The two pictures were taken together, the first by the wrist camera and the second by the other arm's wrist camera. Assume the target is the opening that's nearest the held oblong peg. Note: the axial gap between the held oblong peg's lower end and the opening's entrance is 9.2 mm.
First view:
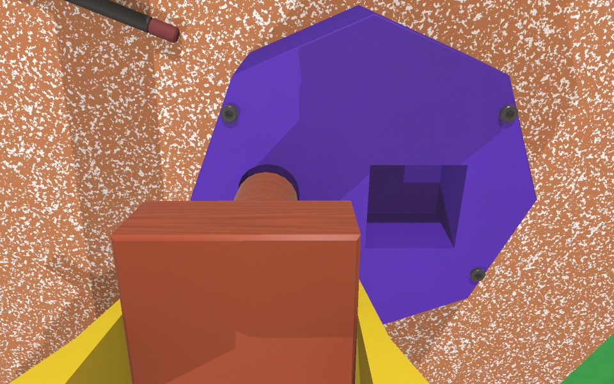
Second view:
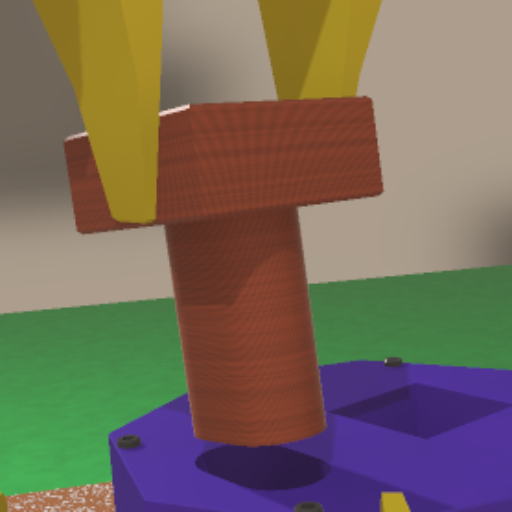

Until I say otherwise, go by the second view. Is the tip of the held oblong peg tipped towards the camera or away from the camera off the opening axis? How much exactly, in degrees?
towards, 6 degrees
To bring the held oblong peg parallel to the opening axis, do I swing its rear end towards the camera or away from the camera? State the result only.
towards
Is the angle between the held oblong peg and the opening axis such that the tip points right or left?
right
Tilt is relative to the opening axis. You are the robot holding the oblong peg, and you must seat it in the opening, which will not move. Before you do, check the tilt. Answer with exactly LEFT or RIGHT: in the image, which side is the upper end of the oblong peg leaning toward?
LEFT
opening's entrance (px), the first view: [269, 208]
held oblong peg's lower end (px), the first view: [267, 219]
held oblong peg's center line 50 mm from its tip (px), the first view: [254, 280]
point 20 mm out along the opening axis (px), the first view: [265, 232]
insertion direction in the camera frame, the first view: [0.00, -0.43, 0.90]
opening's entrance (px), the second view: [261, 464]
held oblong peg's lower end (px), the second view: [259, 430]
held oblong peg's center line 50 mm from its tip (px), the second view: [232, 236]
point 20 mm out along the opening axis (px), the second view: [256, 390]
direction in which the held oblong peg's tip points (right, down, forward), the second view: [0.13, 0.99, 0.10]
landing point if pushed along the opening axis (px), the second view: [261, 464]
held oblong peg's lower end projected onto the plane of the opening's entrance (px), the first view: [269, 208]
